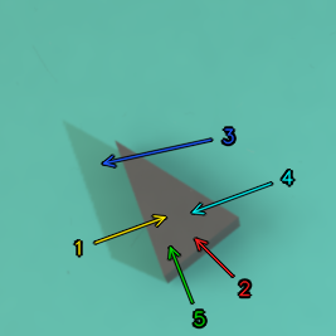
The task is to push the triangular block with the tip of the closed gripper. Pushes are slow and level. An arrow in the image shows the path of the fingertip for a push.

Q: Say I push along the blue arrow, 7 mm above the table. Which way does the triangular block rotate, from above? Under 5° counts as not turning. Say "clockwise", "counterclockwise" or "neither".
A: counterclockwise
